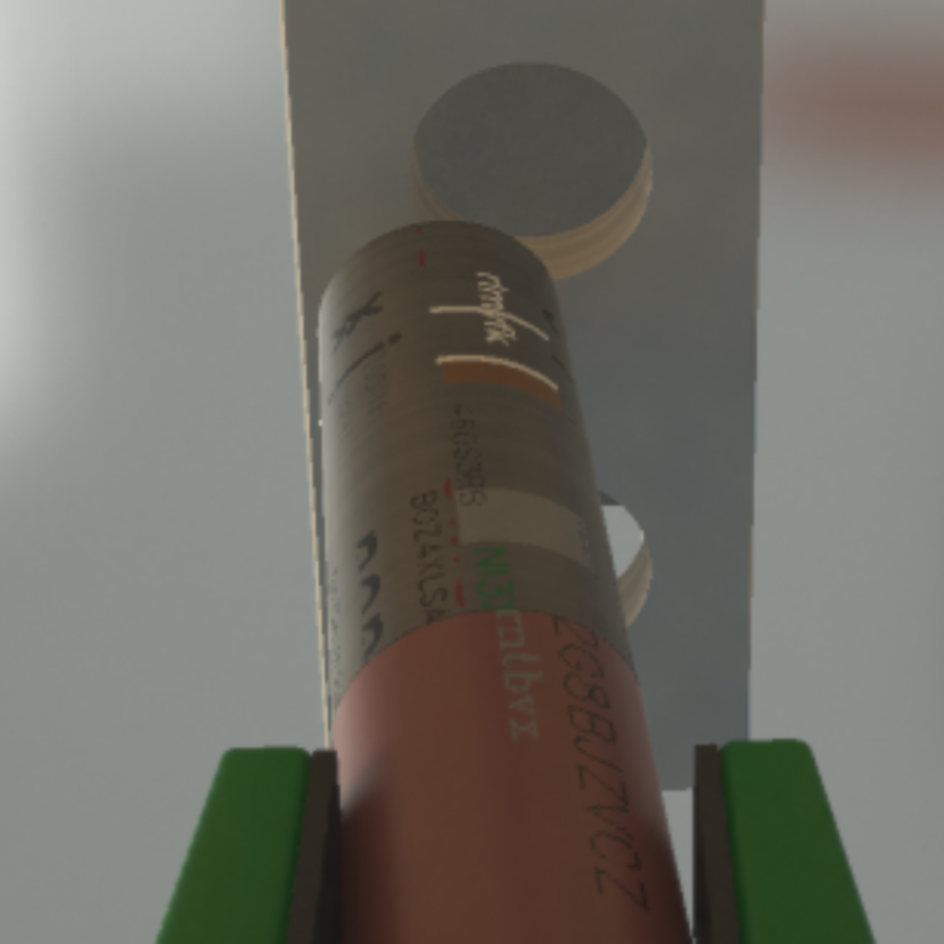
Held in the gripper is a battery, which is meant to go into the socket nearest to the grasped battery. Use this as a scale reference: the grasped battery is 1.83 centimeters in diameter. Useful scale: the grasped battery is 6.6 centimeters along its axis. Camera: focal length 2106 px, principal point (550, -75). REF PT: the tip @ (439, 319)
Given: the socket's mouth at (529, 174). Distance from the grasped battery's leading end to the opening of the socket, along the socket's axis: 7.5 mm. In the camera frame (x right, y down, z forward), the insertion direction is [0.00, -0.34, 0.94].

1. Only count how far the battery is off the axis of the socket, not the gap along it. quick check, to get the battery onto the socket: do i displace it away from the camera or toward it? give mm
toward the camera, 8.7 mm
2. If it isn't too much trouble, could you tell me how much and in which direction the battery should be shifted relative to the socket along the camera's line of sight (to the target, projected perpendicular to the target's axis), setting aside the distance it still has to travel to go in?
8.7 mm toward the camera
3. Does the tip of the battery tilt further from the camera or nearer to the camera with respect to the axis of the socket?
Nearer
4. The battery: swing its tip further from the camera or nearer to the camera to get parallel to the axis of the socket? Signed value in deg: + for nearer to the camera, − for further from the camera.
-5
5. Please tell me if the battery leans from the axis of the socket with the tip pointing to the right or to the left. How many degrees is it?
Left, 7°
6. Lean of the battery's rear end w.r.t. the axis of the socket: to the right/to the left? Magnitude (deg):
Right, 7°
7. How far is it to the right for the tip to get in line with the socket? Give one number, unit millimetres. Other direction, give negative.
+6.3
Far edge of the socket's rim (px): (523, 282)
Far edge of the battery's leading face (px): (433, 416)
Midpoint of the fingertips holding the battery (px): (517, 834)
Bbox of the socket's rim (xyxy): [407, 63, 650, 282]
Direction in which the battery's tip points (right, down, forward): [-0.12, -0.43, 0.90]
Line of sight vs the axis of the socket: 27°
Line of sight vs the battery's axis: 36°
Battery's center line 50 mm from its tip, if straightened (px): (396, 804)
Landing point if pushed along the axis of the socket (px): (443, 269)
